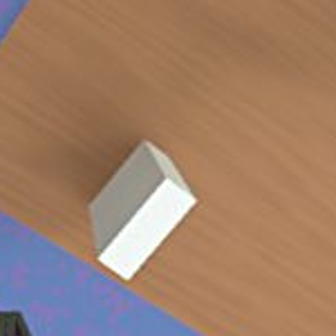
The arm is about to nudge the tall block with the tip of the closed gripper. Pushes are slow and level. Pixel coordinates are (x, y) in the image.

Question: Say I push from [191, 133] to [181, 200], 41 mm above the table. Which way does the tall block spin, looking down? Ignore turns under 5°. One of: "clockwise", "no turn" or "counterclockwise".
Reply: clockwise
